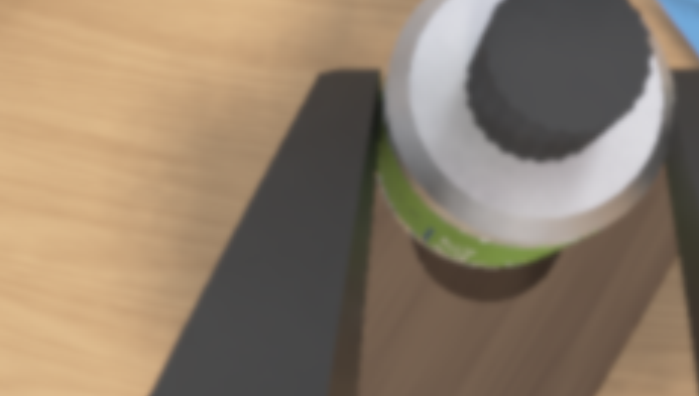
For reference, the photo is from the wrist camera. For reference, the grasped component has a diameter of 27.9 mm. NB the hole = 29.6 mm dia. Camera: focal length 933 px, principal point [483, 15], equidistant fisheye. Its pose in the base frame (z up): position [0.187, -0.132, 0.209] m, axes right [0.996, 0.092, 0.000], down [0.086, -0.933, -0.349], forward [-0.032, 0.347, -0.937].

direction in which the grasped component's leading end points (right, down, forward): [-0.15, 0.35, 0.93]

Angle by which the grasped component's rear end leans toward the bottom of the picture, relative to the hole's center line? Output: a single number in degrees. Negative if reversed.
0

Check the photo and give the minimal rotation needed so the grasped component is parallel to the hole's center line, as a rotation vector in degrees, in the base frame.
[1, -9, 0]
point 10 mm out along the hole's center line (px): [488, 218]
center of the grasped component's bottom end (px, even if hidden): [488, 154]
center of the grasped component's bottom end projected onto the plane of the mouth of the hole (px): [486, 225]

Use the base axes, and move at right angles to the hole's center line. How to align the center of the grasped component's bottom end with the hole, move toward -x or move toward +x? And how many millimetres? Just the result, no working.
+x, 0.2 mm
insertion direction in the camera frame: [0.00, 0.35, 0.94]

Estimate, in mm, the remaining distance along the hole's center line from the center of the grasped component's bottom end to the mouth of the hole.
Unclear when looking along the axis: about 51 to 70 mm. A look from the side would help.
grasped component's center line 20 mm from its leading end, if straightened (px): [489, 113]
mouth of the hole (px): [487, 225]
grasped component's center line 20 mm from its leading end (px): [520, 114]

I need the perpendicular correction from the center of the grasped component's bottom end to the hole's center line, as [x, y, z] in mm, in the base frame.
[0.2, 0.0, 0.0]

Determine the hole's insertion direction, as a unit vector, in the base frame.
[0.00, 0.00, -1.00]

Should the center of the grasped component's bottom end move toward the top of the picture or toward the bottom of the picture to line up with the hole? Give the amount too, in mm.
0.0 mm

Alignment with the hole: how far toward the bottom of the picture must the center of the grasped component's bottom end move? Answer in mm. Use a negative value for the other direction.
0.0

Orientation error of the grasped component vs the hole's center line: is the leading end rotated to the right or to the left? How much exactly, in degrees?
left, 9 deg
